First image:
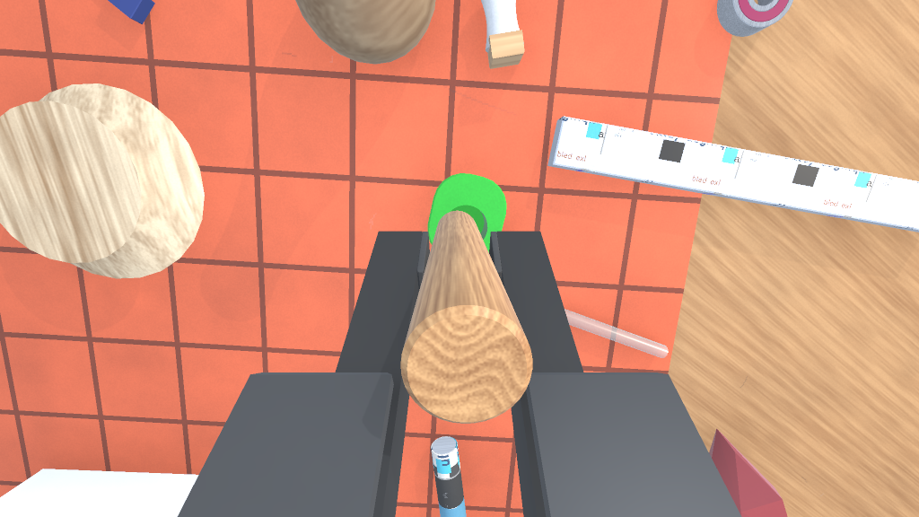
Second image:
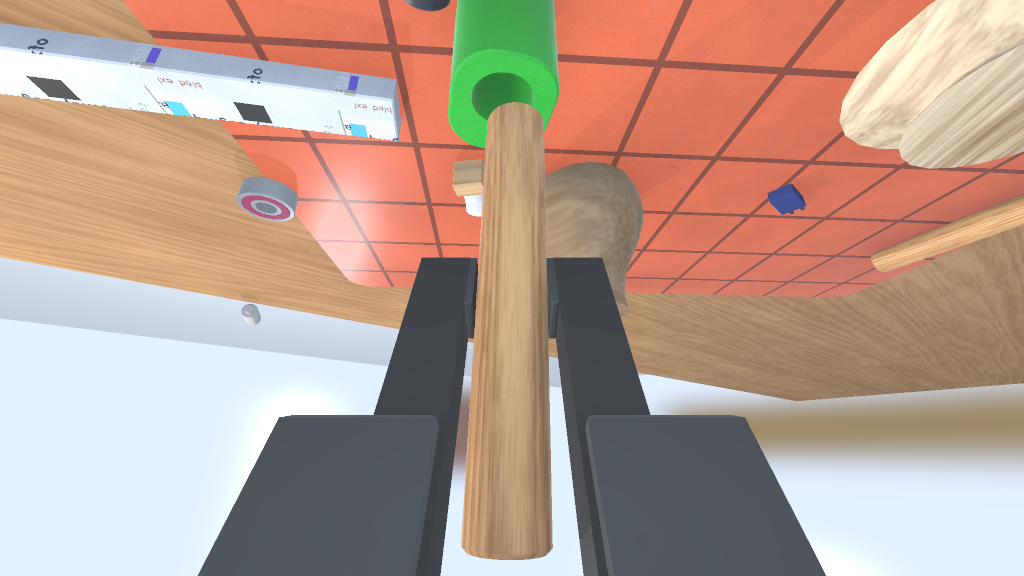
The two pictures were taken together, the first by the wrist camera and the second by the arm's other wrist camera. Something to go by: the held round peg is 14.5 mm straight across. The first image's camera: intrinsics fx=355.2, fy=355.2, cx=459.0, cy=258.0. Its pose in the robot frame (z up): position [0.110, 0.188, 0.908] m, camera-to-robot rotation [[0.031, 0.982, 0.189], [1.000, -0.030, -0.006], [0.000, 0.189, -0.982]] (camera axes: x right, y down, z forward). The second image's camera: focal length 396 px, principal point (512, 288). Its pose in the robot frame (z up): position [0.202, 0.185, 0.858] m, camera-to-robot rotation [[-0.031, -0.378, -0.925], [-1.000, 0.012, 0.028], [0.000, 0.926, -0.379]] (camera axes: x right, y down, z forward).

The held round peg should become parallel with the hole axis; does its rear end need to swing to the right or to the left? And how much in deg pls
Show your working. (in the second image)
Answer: Tip at (515, 123)
50 mm back along its center line: (511, 302)
If it were straight, that would be at (516, 307)
The difference has a component of 4.7 px to the left
At about 4.85 px/mm, that's 4.7 / 4.85 = 1.0 mm
Its rear end leans asin(1.0 / 50) = 1° that way, so its tip points to the right
Answer: Right, 1 deg
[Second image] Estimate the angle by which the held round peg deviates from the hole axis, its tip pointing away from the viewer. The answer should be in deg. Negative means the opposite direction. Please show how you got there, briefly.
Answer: Tip at (515, 123)
50 mm back along its center line: (511, 302)
If it were straight, that would be at (516, 307)
The difference has a component of 4.2 px toward the viewer
At about 1.64 px/mm, that's 4.2 / 1.64 = 2.6 mm
Its rear end leans asin(2.6 / 50) = 3° that way, so its tip points away from the viewer
Answer: +3
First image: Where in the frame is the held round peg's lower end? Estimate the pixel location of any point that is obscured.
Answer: (456, 230)
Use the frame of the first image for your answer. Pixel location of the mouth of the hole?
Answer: (465, 227)
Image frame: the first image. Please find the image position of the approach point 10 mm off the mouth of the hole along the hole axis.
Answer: (466, 230)
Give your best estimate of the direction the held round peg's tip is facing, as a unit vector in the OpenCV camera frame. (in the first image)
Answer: [-0.02, -0.24, 0.97]
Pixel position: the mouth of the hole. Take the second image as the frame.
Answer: (502, 100)
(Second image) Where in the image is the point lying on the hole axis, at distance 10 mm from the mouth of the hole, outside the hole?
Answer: (502, 129)
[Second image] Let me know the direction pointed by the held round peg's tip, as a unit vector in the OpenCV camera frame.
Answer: [0.02, -0.90, 0.43]
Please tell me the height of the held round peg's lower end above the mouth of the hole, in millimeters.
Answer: 8.6 mm
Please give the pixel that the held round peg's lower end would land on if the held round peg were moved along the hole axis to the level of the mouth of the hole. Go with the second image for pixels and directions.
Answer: (515, 99)
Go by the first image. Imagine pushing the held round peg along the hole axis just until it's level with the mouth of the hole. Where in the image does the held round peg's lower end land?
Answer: (457, 228)
